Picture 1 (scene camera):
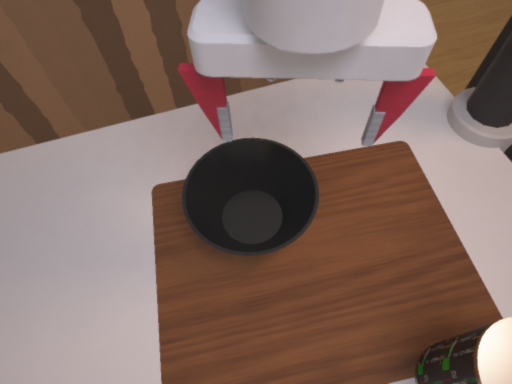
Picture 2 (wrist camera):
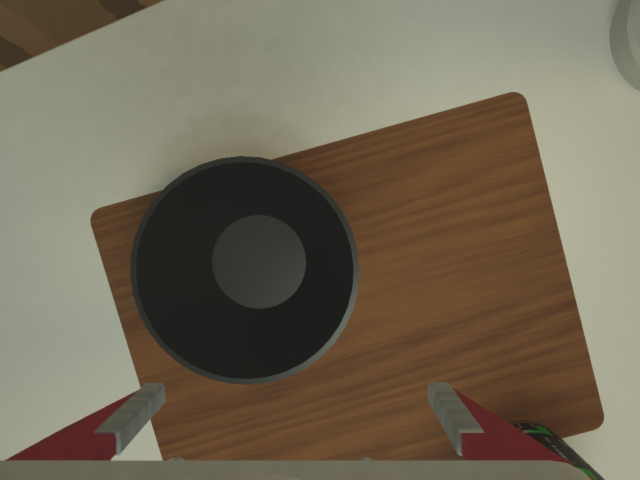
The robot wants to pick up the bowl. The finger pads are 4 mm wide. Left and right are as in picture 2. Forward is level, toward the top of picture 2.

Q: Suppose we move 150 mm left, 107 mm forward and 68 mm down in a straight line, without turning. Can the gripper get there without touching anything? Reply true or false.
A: true
